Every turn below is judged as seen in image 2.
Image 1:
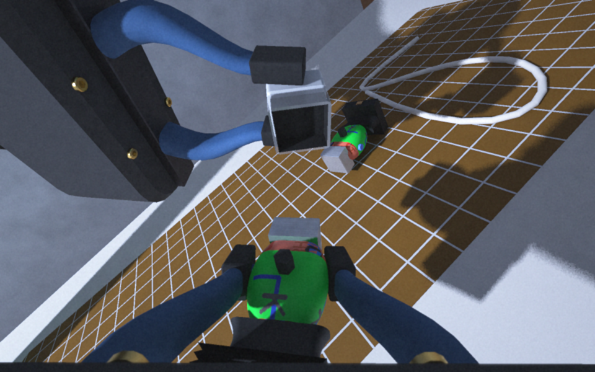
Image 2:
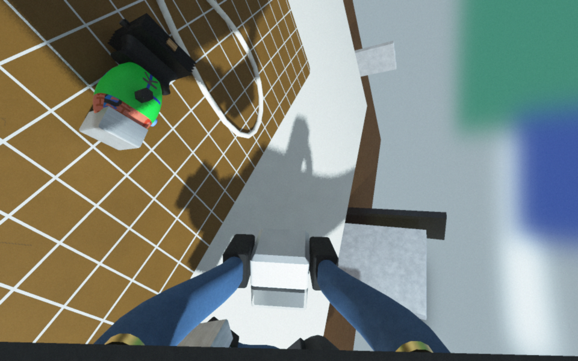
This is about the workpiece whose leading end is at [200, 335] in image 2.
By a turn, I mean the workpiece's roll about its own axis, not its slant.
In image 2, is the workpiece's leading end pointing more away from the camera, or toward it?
toward
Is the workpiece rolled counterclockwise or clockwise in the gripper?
clockwise
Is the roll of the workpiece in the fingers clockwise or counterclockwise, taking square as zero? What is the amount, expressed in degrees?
clockwise, 7.8 degrees
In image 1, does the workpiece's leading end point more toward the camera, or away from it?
away
